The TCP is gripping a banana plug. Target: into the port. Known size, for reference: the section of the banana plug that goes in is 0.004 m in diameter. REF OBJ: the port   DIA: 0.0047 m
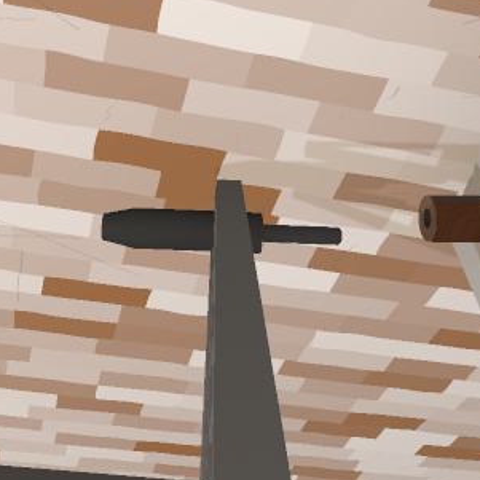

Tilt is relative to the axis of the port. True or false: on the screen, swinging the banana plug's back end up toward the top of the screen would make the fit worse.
True
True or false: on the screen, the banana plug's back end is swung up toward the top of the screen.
True
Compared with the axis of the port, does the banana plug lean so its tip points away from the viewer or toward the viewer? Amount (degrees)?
0 degrees
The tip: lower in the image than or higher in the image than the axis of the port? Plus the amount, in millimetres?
lower, 4 mm
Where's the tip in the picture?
(340, 236)
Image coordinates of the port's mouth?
(427, 218)
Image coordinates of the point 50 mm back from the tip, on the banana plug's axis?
(117, 227)
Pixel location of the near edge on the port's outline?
(431, 218)
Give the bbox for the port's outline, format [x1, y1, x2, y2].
[423, 208, 431, 228]
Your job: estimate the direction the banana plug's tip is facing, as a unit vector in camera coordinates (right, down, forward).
[1.00, 0.04, 0.02]
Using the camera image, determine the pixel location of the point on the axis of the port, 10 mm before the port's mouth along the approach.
(384, 218)
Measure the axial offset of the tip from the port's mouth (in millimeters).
21 mm
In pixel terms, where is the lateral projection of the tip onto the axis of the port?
(336, 217)
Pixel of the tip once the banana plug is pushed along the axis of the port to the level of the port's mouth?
(433, 236)
